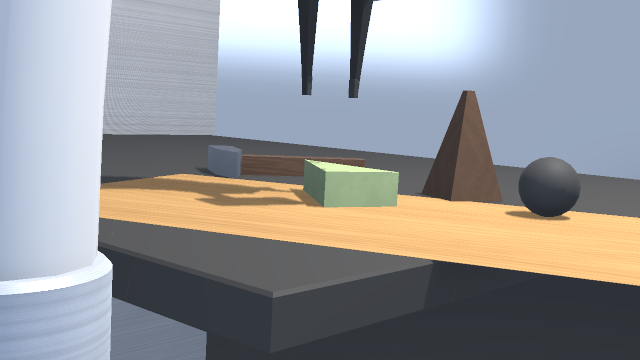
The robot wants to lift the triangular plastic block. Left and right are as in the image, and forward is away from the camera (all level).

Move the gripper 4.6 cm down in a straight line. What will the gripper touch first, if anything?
Nothing
